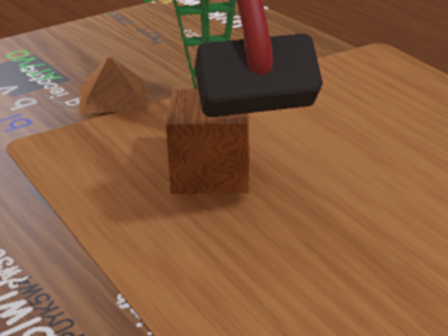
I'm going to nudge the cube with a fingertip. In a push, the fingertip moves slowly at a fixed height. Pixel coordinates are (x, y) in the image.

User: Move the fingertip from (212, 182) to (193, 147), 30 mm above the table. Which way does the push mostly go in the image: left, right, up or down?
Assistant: up

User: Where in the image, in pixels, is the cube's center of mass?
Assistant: (210, 140)

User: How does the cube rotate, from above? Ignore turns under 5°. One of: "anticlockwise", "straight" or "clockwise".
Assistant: clockwise
